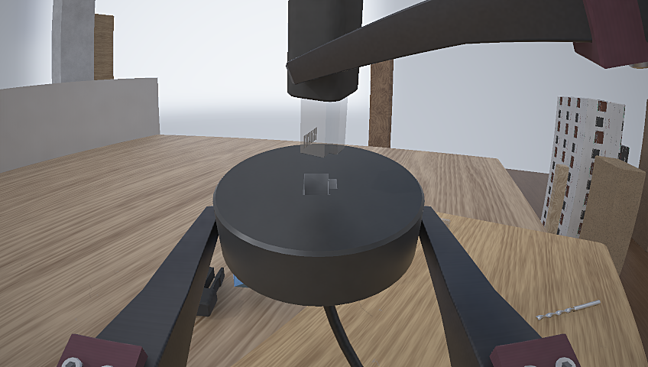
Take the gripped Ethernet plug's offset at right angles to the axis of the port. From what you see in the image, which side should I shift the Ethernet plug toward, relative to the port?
The left
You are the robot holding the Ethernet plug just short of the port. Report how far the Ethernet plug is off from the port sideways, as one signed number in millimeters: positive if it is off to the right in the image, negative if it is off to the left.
+1.4 mm
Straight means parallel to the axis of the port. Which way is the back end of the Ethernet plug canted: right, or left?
It's canted right.
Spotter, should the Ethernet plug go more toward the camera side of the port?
No
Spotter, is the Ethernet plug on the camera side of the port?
Yes
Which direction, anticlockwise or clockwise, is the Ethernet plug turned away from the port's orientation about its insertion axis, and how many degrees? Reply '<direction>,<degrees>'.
clockwise,25
